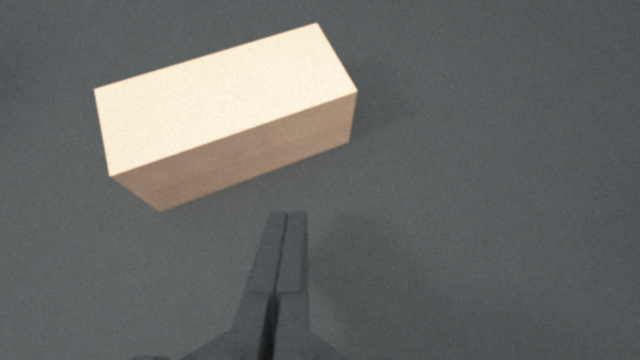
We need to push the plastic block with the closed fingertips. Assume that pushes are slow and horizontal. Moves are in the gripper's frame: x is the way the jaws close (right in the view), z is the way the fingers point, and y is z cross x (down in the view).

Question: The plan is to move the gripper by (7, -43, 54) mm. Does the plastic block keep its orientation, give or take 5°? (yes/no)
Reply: no
